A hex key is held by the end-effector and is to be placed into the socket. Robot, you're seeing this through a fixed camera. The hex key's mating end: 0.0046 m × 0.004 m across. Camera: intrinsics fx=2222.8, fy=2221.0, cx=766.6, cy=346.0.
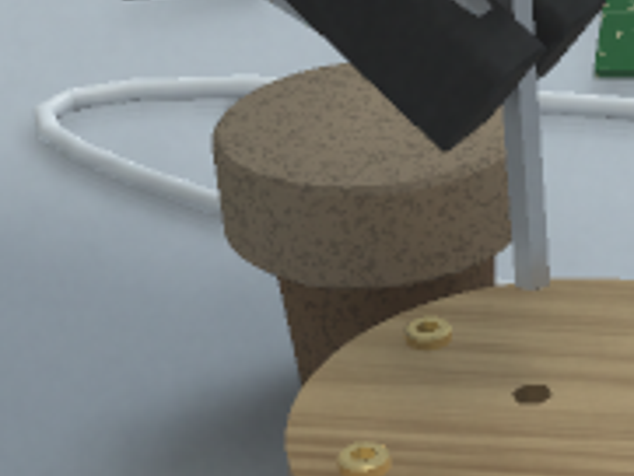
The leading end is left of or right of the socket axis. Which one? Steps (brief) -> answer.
Leading end at (532, 283), socket at (532, 394)
Gap along the axis ≈ 15.8 mm
Pushed straight in, it lands at (540, 399)
Its miss has a component of 8.1 px right
Scale that way ≈ 8.41 px/mm
Offset = 8.1 / 8.41 = 1.0 mm
=> Right

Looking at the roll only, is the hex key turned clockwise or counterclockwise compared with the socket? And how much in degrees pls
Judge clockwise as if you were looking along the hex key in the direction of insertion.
Unclear from this view: probably between 22 degrees clockwise and 19 degrees counterclockwise. I'd look again from closer, or from another side.
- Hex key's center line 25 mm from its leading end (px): (519, 84)
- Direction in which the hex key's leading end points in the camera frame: [0.01, 0.86, 0.51]
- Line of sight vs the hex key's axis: 61 degrees
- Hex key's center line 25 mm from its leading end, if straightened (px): (519, 84)
